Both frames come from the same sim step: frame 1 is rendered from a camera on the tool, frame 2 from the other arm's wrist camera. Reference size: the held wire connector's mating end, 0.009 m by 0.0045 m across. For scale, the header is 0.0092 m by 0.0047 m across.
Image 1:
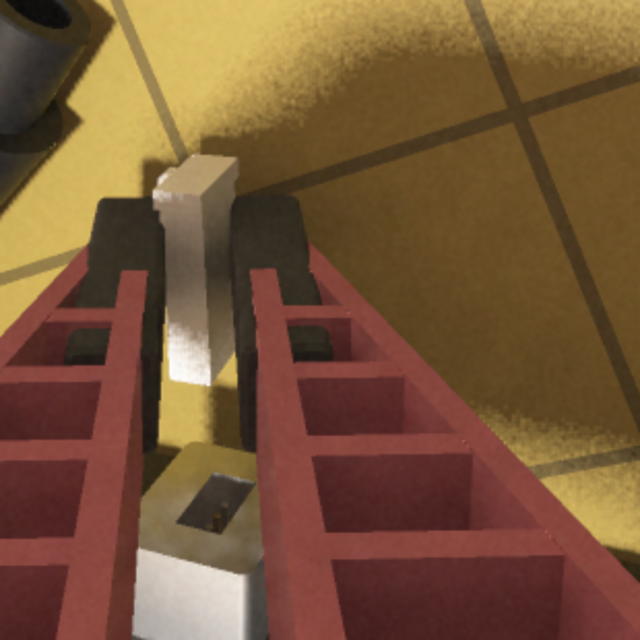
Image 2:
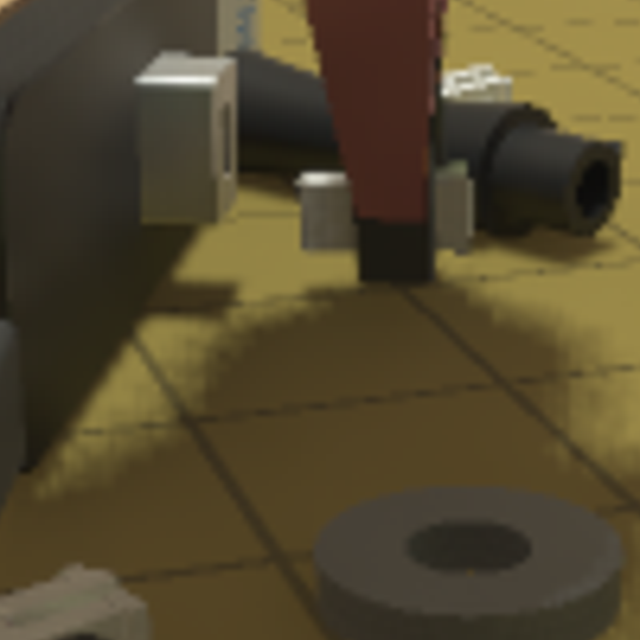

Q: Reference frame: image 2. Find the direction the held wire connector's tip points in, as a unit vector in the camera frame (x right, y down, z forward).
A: [-1.00, 0.03, 0.04]
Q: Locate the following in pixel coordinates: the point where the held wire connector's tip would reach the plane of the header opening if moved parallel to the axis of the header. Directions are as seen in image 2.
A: [236, 211]
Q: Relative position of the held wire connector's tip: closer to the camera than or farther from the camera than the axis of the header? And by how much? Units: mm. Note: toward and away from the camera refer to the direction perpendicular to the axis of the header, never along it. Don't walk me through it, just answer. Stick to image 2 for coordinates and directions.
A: farther, 8.4 mm
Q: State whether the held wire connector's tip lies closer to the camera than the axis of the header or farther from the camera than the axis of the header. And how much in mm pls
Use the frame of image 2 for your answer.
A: farther, 8.4 mm
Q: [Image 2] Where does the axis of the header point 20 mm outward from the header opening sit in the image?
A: [386, 146]
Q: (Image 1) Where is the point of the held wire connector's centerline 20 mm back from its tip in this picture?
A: [197, 185]
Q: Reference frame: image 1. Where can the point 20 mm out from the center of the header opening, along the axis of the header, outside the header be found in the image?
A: [216, 312]
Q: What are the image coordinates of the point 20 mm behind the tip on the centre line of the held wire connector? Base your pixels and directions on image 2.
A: [458, 209]
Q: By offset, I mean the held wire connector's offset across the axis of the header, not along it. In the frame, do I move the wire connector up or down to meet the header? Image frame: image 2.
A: up
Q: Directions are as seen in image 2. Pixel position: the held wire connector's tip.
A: [302, 213]
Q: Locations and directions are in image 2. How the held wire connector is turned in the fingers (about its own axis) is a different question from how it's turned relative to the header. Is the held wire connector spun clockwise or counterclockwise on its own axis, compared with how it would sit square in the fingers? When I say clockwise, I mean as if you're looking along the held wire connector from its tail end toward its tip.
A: clockwise
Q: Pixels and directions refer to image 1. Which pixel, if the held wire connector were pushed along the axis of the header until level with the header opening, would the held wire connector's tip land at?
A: [207, 435]
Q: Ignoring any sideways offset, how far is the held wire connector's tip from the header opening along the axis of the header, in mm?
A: 8.5 mm
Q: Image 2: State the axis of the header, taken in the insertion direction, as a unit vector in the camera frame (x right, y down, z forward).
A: [-1.00, -0.03, 0.06]
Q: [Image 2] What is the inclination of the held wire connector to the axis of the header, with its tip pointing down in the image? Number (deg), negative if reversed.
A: 3
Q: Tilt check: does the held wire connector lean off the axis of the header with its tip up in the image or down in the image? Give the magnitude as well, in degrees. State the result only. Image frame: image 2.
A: down, 3 deg
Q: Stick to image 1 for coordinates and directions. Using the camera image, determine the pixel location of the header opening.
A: [217, 502]
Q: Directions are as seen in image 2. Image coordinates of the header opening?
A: [226, 141]
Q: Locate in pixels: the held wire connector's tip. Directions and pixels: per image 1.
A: [206, 362]
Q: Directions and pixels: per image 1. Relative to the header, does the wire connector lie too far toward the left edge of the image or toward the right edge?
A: It lies too far toward the left edge.
